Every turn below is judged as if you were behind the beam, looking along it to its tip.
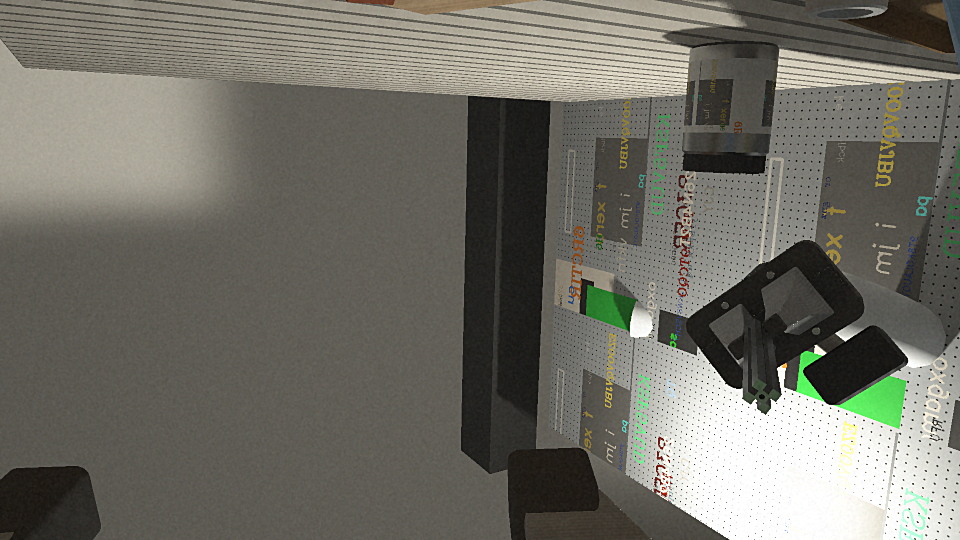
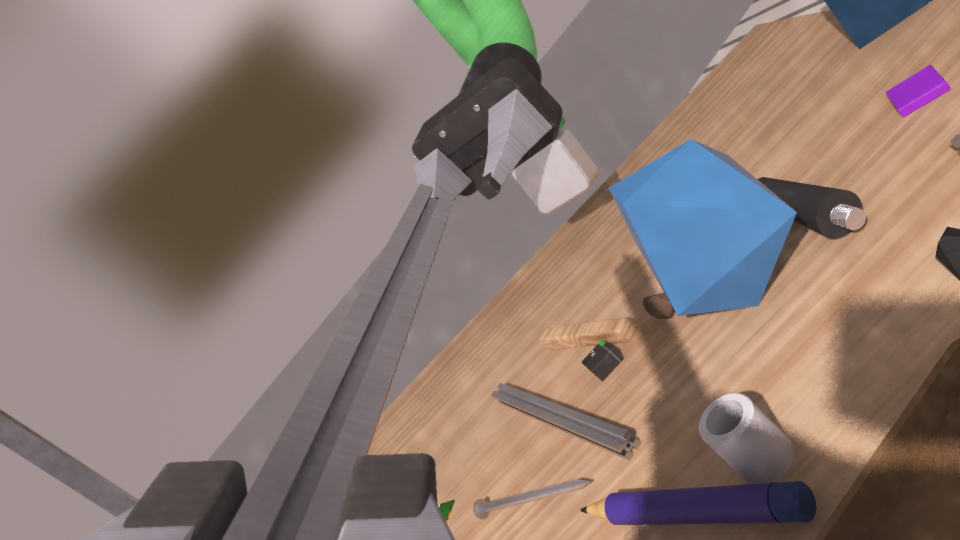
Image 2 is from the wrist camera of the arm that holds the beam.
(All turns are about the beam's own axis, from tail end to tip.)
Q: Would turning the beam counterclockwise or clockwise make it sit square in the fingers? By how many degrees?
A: 18.6° counterclockwise
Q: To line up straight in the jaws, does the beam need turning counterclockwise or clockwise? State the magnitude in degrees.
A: 18.6° counterclockwise
